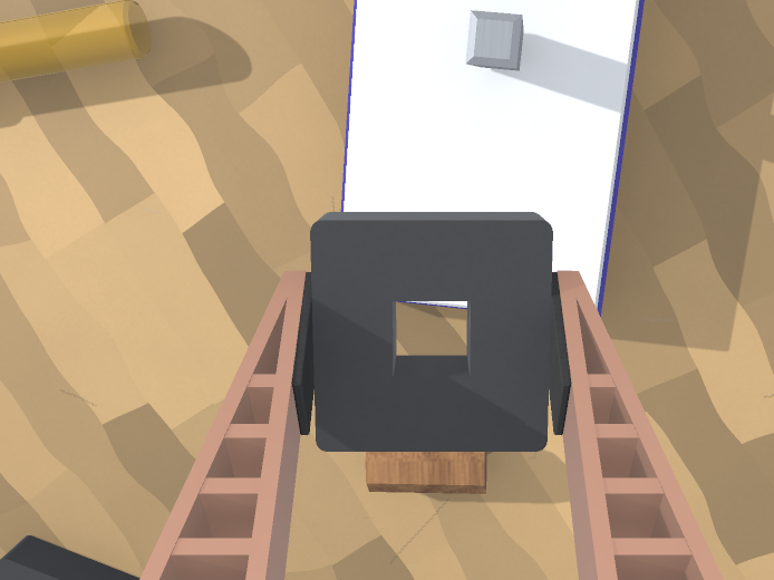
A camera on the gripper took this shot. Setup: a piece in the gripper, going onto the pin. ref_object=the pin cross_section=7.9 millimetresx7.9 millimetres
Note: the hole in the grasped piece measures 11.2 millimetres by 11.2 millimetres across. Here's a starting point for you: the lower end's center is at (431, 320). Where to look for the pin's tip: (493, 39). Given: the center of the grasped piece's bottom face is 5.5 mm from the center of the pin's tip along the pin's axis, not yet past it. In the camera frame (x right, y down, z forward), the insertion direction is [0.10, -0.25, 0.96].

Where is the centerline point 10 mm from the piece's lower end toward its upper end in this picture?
(431, 334)
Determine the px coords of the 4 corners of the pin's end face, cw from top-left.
(477, 18), (513, 21), (509, 59), (473, 56)
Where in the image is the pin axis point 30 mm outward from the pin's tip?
(484, 29)
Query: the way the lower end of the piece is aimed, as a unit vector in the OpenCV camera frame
[0.00, -0.22, 0.98]
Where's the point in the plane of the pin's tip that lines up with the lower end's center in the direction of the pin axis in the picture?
(434, 312)
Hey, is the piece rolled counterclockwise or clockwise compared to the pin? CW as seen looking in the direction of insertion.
Counterclockwise
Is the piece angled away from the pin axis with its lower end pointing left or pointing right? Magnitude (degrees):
5.5° left
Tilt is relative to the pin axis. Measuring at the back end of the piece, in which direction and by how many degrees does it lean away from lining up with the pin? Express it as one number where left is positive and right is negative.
-5.5°
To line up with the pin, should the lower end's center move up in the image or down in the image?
Up
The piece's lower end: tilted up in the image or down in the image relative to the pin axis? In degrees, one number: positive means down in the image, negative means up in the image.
2.4
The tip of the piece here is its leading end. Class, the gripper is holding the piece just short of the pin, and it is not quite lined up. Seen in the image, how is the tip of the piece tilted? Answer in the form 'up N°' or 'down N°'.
down 2.4°
